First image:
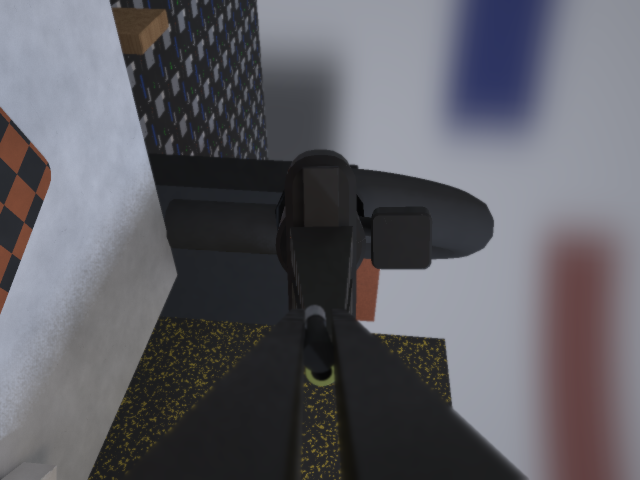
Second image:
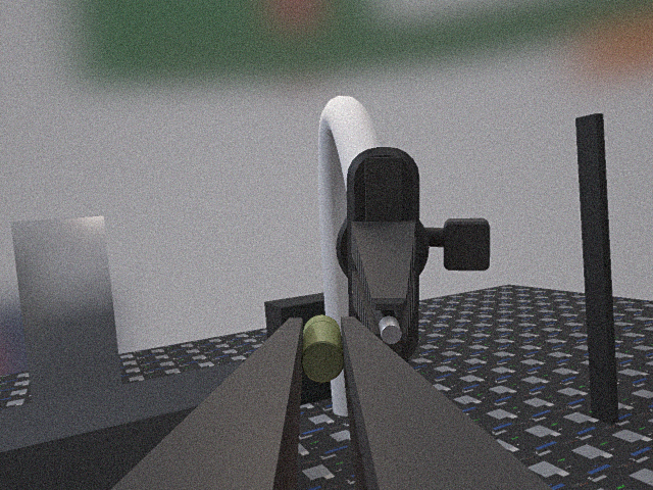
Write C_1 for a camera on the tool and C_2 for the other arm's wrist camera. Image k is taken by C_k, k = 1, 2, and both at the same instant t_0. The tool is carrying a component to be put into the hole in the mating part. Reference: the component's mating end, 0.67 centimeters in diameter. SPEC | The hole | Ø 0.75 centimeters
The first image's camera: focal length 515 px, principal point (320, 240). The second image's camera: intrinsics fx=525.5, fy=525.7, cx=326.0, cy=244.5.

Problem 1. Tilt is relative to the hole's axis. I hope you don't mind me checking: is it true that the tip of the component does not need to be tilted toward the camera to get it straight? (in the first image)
No
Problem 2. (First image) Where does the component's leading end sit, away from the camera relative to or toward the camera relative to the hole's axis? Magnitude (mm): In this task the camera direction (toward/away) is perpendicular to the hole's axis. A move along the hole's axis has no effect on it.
toward, 22.5 mm
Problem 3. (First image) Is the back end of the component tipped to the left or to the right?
right
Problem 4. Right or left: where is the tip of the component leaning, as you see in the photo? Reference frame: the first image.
left
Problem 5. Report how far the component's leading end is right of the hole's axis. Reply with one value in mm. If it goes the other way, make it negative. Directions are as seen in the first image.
-2.1
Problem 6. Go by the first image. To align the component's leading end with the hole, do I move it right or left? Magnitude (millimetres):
right, 2.1 mm
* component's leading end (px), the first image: (314, 314)
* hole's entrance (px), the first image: (321, 371)
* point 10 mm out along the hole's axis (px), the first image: (322, 387)
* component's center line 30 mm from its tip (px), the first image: (318, 354)
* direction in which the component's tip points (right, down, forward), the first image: [-0.05, -0.23, 0.97]
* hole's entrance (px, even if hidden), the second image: (321, 332)
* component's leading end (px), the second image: (391, 334)
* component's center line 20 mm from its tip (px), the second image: (385, 314)
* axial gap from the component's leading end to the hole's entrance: 2.4 mm
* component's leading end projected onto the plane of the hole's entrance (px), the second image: (392, 337)
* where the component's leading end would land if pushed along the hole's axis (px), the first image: (314, 311)
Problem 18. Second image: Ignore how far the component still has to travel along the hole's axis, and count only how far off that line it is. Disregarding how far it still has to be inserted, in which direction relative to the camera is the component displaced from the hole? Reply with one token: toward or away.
away
